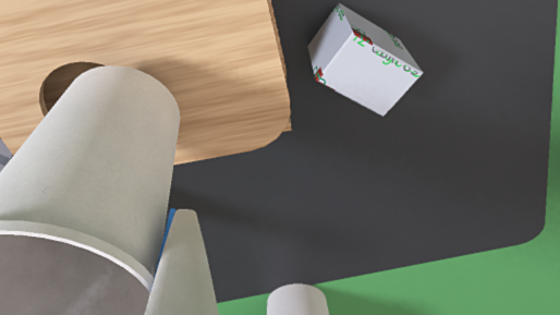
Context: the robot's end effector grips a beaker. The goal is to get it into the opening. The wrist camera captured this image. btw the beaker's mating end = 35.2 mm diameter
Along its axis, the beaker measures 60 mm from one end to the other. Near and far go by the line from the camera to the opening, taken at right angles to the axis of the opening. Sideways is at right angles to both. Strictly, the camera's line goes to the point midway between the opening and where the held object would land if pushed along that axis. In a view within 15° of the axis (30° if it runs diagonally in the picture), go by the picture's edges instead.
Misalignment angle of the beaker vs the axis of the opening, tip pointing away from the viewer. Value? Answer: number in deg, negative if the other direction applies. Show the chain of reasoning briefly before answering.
Tip at [124, 113]
50 mm back along its center line: [62, 257]
If it were straight, that would be at [58, 246]
The difference has a component of 9.4 px away from the viewer
At about 2.99 px/mm, that's 9.4 / 2.99 = 3.1 mm
Its tail end leans asin(3.1 / 50) = 4° that way, so its tip points toward the viewer
So: -4
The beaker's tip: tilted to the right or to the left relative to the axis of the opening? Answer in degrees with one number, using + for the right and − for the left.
-2
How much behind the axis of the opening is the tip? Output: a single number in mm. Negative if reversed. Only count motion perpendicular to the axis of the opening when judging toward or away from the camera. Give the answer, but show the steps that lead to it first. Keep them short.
Tip at [124, 113], opening at [94, 109]
Gap along the axis ≈ 11.4 mm
Pushed straight in, it lands at [133, 93]
Its miss has a component of 30.9 px toward the viewer
Scale that way ≈ 2.35 px/mm
Offset = 30.9 / 2.35 = 13.1 mm
So: -13.1
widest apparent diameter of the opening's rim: 113 px
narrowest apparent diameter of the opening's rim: 84 px
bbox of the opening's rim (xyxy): [39, 62, 148, 150]
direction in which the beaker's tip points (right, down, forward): [0.00, -0.58, 0.81]
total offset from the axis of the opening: 15.7 mm
